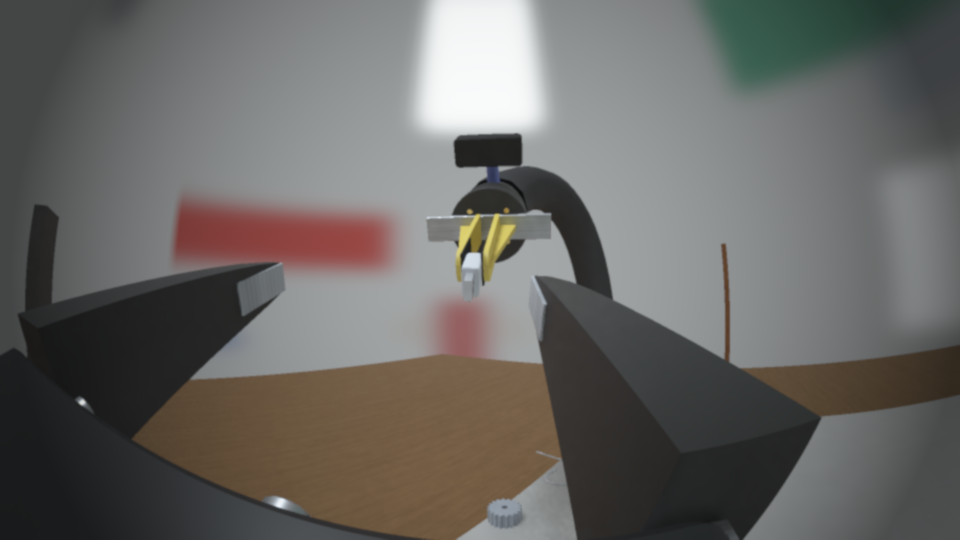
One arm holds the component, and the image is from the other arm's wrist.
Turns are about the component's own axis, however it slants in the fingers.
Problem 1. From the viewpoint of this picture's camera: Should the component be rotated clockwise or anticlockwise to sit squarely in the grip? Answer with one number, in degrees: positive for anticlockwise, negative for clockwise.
4

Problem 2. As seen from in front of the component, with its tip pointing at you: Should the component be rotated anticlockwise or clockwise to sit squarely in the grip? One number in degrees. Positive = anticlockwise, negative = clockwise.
4

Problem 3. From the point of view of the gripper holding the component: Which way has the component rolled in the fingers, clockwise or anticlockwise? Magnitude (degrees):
Anticlockwise, 4°
